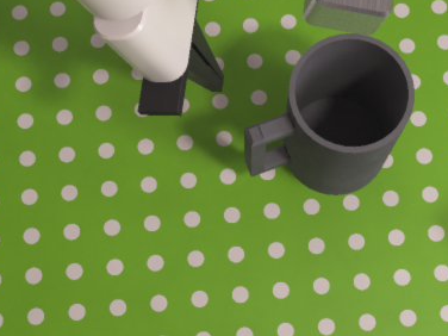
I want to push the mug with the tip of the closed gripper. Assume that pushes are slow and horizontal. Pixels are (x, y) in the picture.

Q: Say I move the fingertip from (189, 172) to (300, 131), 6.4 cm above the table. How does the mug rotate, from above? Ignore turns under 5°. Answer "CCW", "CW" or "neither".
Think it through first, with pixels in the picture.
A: In the picture, it goes mostly right.
The center of mass is at (331, 127). Projected to the push's height, it's at (334, 118).
The push's line passes through the center of mass.
Pushing right, through the center of mass, slides it with almost no turn.
Answer: neither
